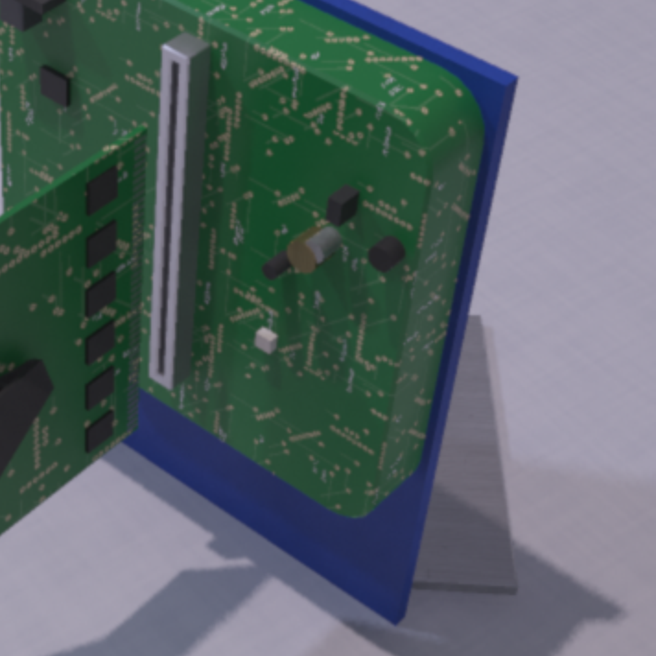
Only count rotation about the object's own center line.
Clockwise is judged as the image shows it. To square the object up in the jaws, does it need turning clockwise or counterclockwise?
counterclockwise
